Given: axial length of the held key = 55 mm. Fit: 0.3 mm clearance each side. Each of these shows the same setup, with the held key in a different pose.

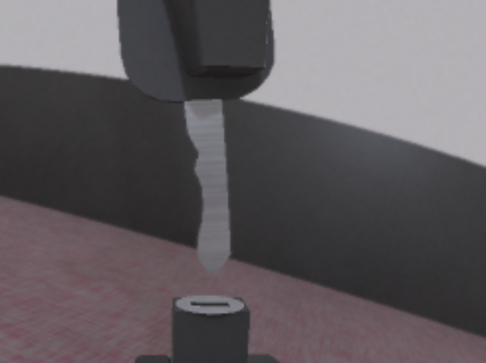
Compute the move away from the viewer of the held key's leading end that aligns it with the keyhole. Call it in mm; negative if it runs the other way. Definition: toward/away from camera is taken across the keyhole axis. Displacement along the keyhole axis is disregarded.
+1.3
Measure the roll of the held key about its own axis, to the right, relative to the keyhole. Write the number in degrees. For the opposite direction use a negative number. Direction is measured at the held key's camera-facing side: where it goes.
-0.2
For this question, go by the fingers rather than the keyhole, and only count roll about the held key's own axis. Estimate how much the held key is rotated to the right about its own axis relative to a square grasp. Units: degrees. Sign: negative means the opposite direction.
-20.6
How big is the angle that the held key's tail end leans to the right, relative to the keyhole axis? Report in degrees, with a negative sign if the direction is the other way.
-4.3

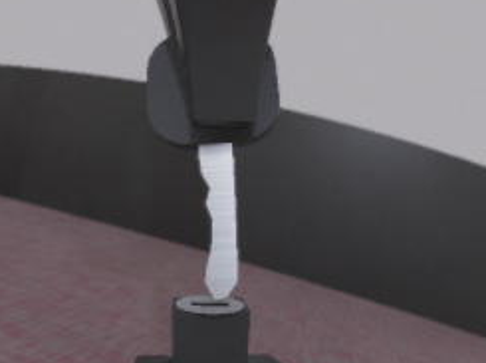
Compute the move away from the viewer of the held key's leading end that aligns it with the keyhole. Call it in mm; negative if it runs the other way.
-0.3
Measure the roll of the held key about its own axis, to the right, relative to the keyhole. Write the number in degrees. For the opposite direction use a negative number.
-13.1
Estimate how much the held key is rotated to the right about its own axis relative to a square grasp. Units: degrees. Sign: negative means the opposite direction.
-13.0
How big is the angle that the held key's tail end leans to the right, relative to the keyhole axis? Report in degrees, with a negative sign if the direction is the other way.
-3.1

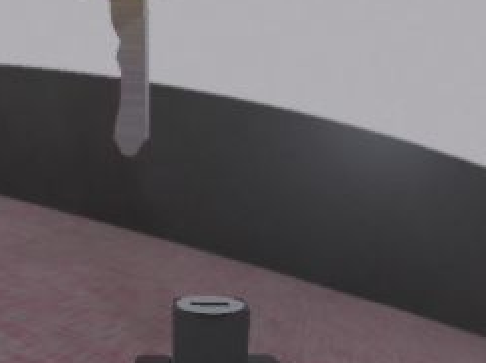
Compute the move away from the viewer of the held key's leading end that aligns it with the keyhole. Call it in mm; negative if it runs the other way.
-4.5
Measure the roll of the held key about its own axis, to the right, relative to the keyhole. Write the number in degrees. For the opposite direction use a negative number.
-18.9
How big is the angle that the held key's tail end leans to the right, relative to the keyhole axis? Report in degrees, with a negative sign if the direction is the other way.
+0.5
